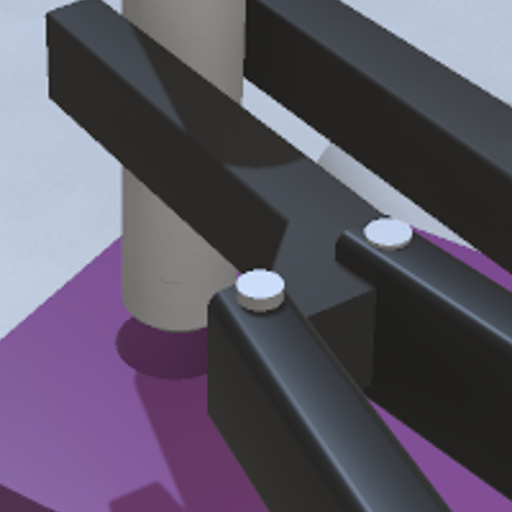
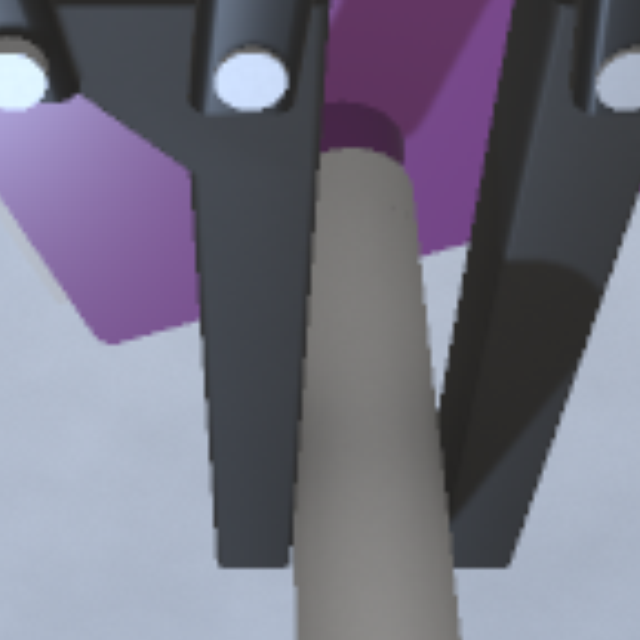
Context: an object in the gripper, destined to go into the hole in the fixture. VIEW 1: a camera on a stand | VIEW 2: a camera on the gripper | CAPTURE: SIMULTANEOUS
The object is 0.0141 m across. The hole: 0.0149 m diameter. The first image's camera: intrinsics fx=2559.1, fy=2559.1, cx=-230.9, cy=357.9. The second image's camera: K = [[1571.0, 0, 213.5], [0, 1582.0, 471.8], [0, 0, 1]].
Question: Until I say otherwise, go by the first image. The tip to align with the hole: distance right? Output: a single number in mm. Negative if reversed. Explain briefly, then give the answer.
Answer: Tip at x=178, y=307, hole at x=174, y=342
Gap along the axis ≈ 6.9 mm
Pushed straight in, it lands at x=177, y=349
Its miss has a component of 3.9 px right
Scale that way ≈ 7.93 px/mm
Offset = 3.9 / 7.93 = 0.5 mm
Final answer: -0.5
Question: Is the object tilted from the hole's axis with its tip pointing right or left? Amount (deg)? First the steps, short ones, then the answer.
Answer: Tip at x=178, y=307
30 mm back along its center line: x=181, y=108
If it were straight, that would be at x=181, y=109
The difference has a component of 0.3 px right
At about 8.55 px/mm, that's 0.3 / 8.55 = 0.0 mm
Its tail end leans asin(0.0 / 30) = 0° that way
Final answer: 0°
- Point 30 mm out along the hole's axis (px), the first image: x=176, y=149
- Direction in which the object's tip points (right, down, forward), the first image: [0.09, 0.77, 0.63]
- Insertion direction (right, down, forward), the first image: [0.09, 0.77, 0.63]
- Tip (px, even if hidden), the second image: x=346, y=186
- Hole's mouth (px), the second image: x=338, y=155
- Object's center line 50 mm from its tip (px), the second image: x=373, y=571
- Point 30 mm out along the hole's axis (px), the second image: x=353, y=355
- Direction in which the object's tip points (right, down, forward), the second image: [0.00, -0.79, 0.61]
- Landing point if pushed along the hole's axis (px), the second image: x=343, y=144
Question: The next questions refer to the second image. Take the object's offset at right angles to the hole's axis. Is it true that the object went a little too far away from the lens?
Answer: No
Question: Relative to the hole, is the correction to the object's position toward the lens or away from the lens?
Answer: Away from the lens
